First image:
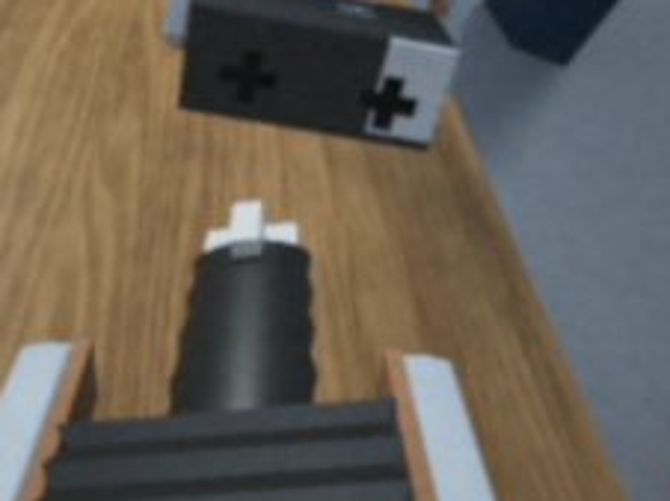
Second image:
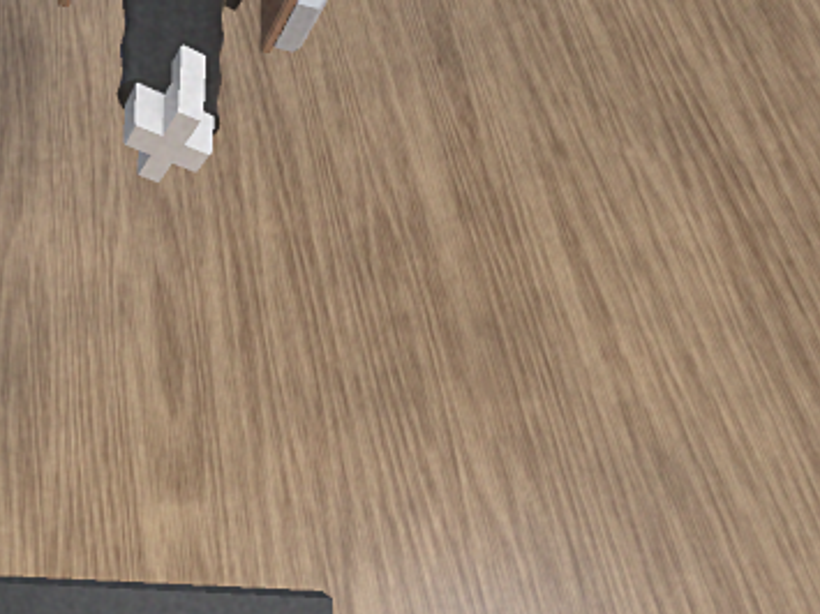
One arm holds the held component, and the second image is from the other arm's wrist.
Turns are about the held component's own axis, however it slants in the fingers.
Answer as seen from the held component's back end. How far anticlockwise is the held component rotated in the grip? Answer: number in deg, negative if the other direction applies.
11

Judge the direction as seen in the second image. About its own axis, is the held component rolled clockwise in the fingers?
yes
